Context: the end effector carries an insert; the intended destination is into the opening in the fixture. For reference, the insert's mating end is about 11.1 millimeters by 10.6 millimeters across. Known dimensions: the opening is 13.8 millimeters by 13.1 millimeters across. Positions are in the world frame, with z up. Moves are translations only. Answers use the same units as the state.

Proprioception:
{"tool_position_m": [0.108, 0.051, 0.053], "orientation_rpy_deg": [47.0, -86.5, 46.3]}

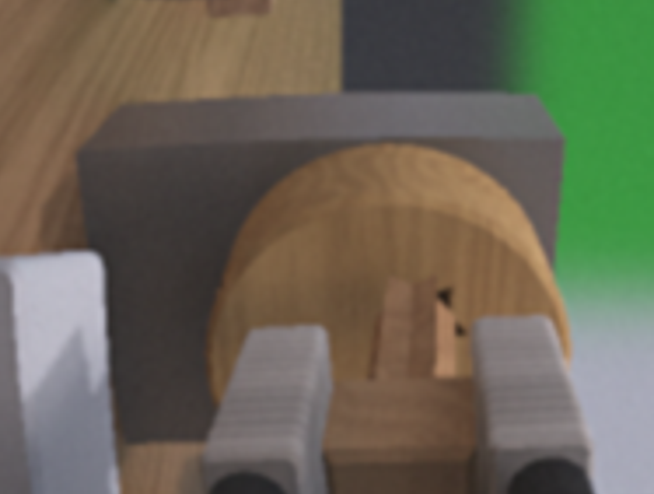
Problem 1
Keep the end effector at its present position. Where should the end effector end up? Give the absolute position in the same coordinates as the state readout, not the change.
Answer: [0.108, 0.051, 0.053]

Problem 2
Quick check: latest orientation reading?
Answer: [47.0, -86.5, 46.3]
